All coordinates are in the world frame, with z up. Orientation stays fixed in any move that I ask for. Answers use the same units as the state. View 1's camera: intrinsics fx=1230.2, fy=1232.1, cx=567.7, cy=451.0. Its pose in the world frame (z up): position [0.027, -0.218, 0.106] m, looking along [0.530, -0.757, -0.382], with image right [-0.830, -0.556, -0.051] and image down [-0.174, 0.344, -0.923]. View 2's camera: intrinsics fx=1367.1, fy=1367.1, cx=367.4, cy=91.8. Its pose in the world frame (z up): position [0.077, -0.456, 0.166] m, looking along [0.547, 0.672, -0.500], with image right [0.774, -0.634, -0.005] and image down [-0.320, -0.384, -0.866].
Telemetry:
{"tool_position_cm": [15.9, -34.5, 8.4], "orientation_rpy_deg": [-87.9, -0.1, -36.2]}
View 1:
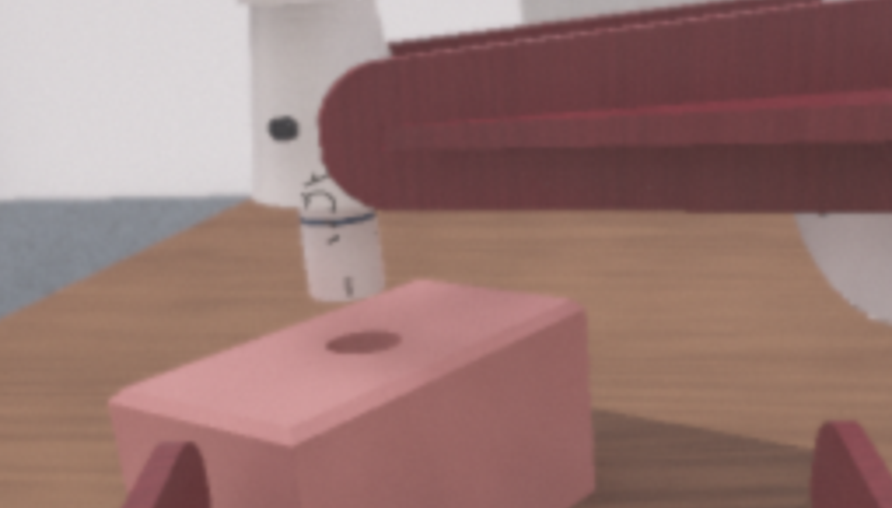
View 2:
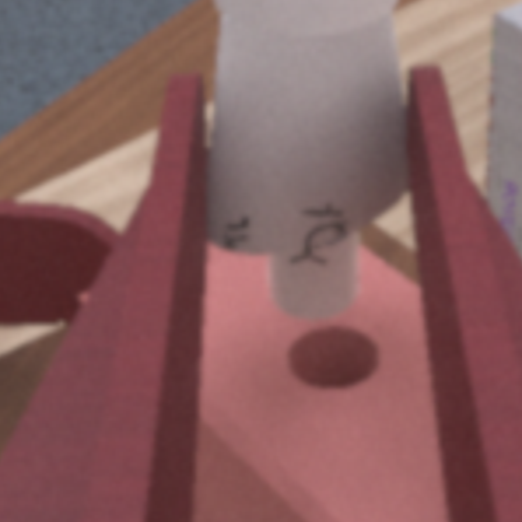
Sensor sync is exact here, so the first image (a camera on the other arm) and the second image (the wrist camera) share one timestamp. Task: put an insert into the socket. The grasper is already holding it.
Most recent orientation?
[-87.9, -0.1, -36.2]
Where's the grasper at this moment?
[15.9, -34.5, 8.4]
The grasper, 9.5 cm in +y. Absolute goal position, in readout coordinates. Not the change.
[15.9, -25.0, 8.4]
